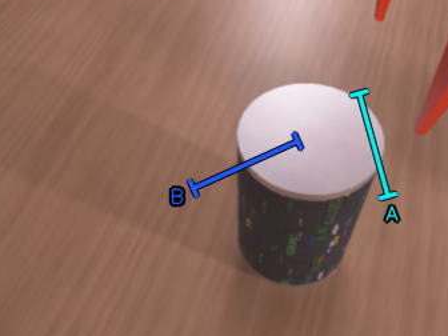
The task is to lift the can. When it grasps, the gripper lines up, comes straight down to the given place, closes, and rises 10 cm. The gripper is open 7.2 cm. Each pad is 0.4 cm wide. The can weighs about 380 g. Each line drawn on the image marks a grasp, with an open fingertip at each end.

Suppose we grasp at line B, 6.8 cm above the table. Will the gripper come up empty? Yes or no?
Yes
